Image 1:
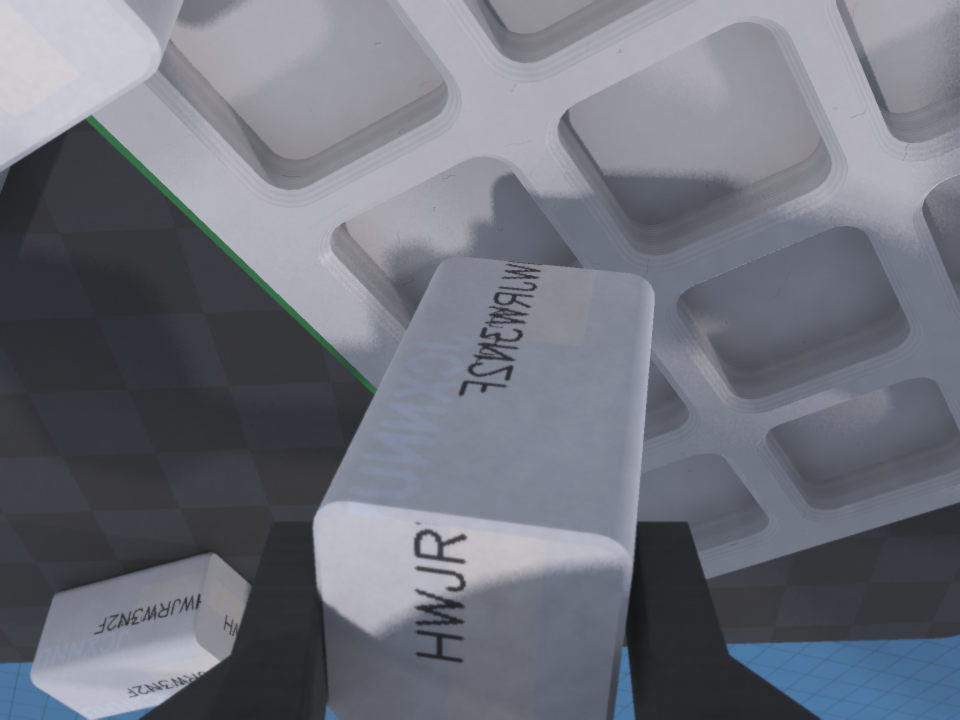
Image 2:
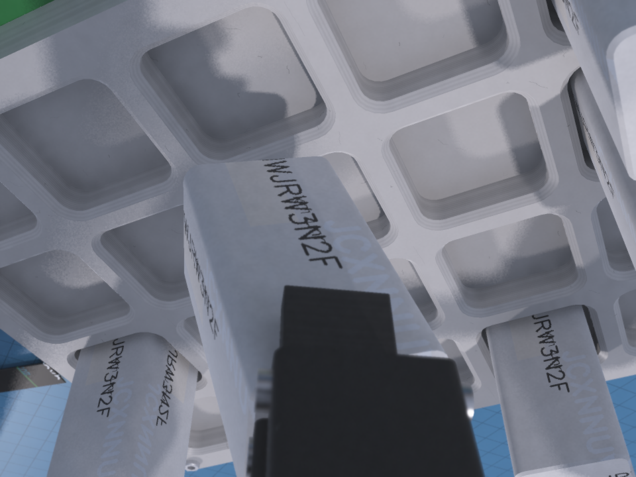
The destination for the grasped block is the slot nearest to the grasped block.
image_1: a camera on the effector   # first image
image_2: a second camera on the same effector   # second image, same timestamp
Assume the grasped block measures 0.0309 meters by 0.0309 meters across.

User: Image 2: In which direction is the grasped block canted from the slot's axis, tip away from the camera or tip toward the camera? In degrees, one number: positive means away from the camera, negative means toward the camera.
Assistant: 11
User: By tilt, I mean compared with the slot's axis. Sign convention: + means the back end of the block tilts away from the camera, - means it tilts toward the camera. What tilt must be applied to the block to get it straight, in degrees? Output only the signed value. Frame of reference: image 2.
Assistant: +11
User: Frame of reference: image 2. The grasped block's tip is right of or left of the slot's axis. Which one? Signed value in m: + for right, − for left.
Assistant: 0.0073
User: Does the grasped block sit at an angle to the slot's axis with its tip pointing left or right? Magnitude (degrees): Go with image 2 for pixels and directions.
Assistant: left, 16 degrees
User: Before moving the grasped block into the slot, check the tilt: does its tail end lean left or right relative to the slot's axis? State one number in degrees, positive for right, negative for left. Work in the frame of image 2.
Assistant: 16
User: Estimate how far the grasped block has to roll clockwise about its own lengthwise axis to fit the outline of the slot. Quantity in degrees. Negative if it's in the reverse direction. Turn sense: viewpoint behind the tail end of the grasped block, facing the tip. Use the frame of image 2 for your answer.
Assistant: -32
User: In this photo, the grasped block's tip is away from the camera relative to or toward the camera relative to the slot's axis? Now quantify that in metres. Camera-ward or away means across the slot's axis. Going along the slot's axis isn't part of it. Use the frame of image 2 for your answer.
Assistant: away, 0.0119 m
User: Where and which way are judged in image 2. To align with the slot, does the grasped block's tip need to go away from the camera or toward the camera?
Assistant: toward
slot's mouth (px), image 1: (459, 269)
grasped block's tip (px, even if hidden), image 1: (539, 358)
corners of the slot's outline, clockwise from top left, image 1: (315, 244), (493, 153), (597, 293), (431, 364)
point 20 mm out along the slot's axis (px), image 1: (458, 356)
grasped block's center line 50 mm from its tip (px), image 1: (479, 591)
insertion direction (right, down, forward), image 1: [0.00, -0.73, 0.68]
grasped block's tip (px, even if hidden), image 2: (255, 220)
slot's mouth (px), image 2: (235, 95)
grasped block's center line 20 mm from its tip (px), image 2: (280, 280)
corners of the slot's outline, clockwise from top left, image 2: (128, 63), (267, 3), (334, 125), (209, 170)
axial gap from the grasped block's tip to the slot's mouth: 0.0272 m
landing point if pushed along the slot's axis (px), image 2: (262, 139)
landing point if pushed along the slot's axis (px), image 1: (533, 237)
